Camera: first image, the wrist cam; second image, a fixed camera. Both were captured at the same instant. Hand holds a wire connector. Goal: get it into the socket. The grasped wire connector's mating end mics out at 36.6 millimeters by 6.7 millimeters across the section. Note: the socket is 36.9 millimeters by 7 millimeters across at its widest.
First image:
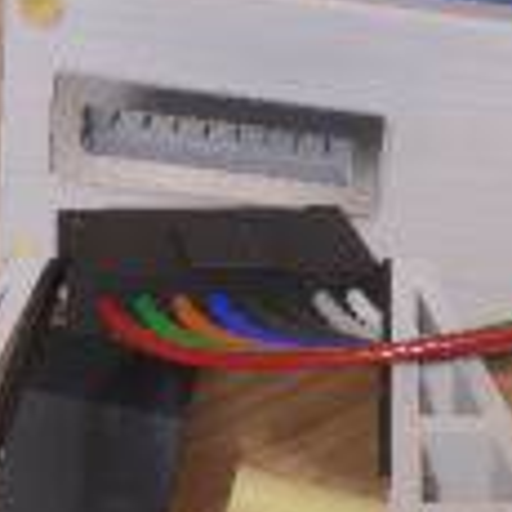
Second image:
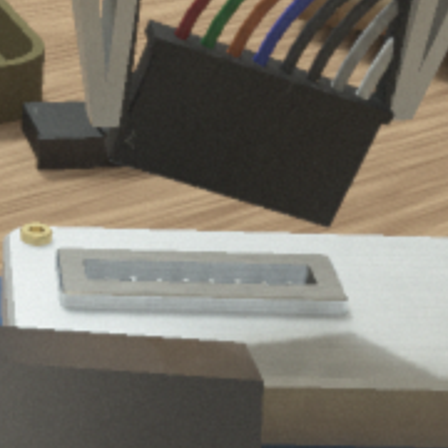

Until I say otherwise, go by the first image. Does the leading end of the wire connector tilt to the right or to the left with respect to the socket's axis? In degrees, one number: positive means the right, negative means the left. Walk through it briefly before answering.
Leading end at (201, 230)
20 mm back along its center line: (233, 299)
If it were straight, that would be at (182, 292)
The difference has a component of 50.8 px to the right
At about 8.62 px/mm, that's 50.8 / 8.62 = 5.9 mm
Its tail end leans asin(5.9 / 20) = 17° that way, so its leading end points to the left
So: -17
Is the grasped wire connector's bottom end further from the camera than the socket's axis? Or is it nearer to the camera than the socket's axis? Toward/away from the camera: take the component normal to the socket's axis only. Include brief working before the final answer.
The first image: leading end at (201, 230), socket at (217, 146)
The second image: leading end at (217, 186), socket at (199, 272)
Let g be the gap along the axis, d the offset away from the first image's camera, and s the offset to the right in the first image
s ≈ 1.2 mm
In the first image it looks 10.8 mm out along the axis: 0.33 g + 0.94 d - 0.01 s = 10.8
In the second image it looks 13.3 mm out along the axis: 0.89 g - 0.46 d = 13.3
Solving: g = 17.7 mm, d = 5.3 mm
So: further
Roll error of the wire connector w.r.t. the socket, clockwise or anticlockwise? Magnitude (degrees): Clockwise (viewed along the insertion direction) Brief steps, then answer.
Across its leading end, its midline runs from (54, 232) to (339, 228)
Matched to the socket, that would run from (55, 229) to (338, 231)
So it's rolled about 2° anticlockwise
So: 2 degrees anticlockwise
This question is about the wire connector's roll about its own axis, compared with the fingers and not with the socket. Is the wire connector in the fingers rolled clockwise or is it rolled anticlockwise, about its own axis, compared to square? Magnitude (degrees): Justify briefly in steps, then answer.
Across its leading end, its midline runs from (54, 232) to (339, 228)
Square in the fingers, that would run from (55, 247) to (340, 213)
So it's rolled about 6° clockwise
So: 6 degrees clockwise
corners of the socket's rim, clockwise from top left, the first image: (82, 104), (355, 139), (348, 187), (79, 153)
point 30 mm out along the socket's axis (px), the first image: (192, 226)
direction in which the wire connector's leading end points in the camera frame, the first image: [-0.31, -0.42, 0.85]
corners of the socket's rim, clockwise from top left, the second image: (82, 259), (309, 264), (318, 285), (86, 279)
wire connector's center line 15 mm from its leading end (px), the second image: (256, 100)
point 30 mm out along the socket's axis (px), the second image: (218, 97)
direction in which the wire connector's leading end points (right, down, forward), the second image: [-0.34, 0.85, 0.41]
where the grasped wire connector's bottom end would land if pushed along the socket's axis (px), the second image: (205, 288)
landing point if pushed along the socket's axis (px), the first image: (215, 183)
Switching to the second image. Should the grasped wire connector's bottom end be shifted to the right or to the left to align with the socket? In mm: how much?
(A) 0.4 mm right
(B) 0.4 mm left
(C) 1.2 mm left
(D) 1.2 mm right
C
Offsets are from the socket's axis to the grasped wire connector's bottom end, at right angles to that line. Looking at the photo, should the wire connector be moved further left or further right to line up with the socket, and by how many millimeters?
Further left, 1.2 mm
